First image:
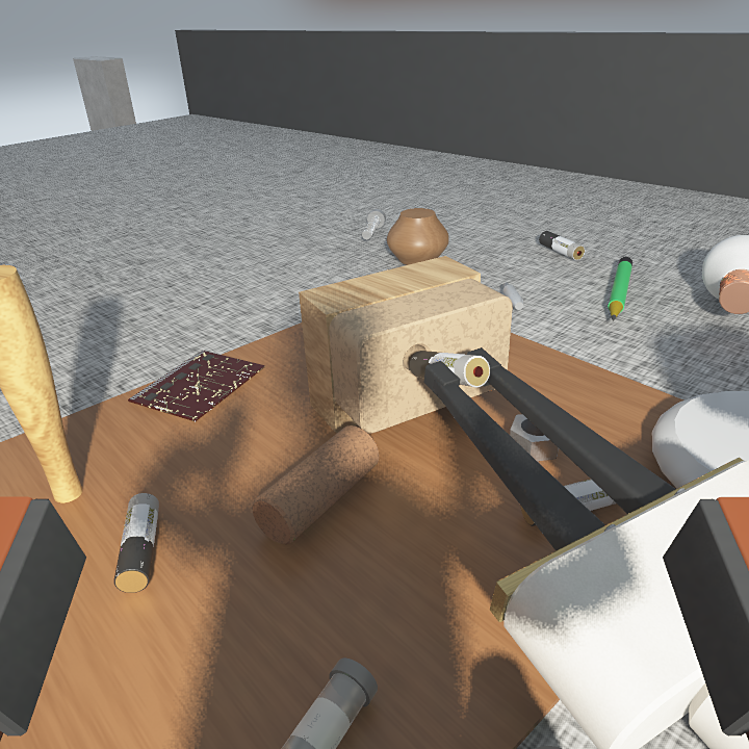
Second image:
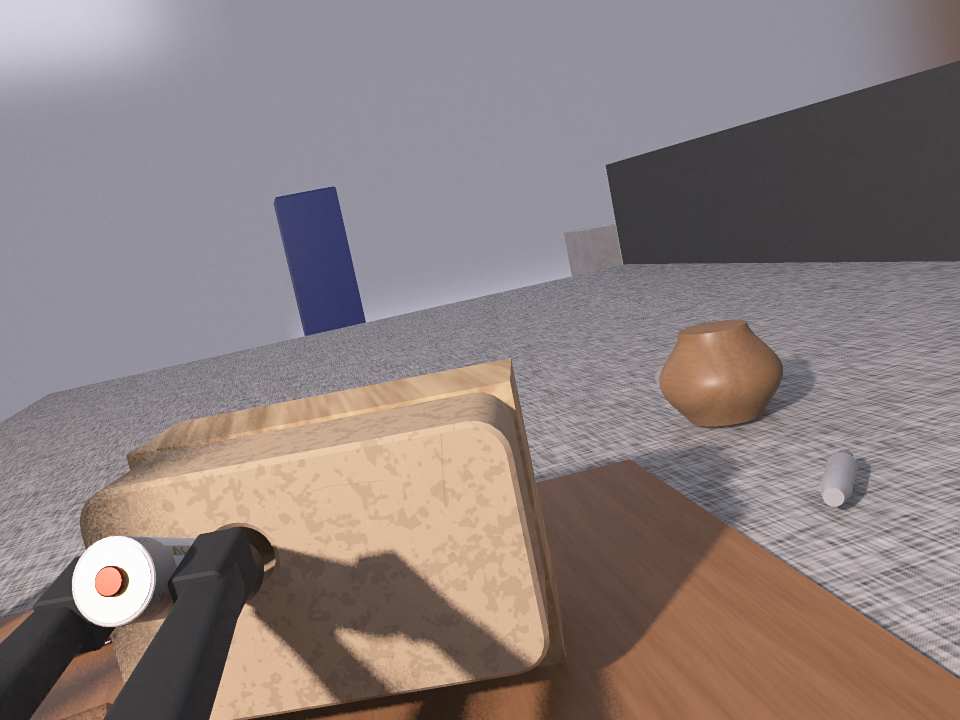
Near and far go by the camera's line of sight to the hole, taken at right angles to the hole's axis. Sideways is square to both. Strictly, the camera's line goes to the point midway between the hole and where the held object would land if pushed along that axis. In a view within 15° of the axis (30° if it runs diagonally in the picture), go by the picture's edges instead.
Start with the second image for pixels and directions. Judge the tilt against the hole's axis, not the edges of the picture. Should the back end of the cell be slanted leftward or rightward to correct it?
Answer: It should be slanted rightward.

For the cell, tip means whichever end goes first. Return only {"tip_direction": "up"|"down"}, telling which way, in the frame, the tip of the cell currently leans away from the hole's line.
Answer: {"tip_direction": "down"}

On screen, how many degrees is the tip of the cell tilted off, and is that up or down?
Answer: 21°, down

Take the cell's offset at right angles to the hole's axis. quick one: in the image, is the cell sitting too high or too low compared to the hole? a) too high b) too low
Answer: b

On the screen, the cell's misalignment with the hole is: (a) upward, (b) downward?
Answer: (b) downward

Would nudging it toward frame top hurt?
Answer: No
